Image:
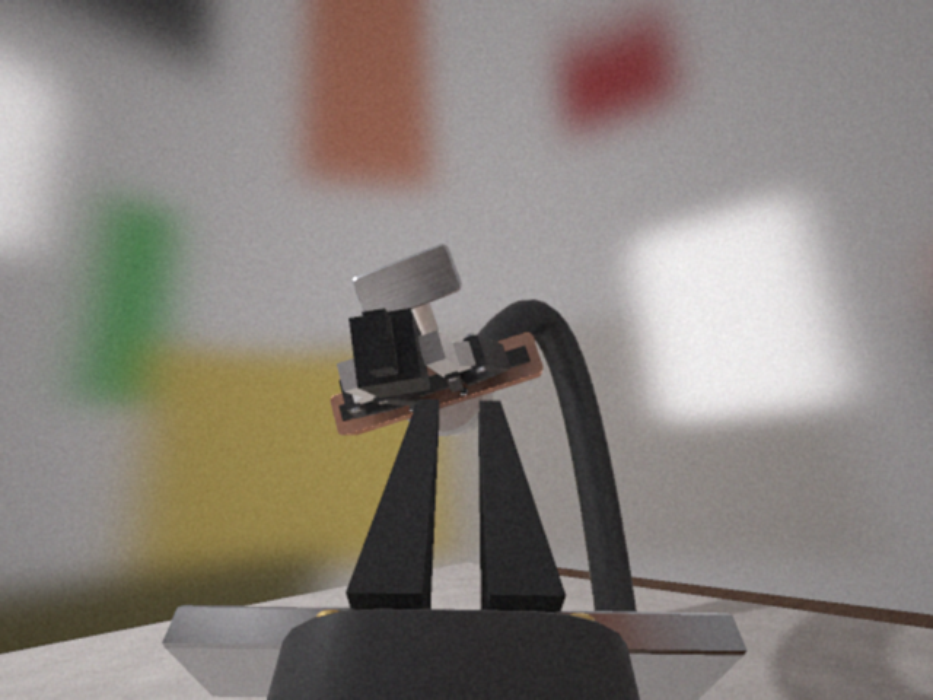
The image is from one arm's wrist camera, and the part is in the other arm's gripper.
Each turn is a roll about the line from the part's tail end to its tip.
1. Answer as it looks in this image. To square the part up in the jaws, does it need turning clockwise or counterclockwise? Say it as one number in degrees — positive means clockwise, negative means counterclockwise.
-8
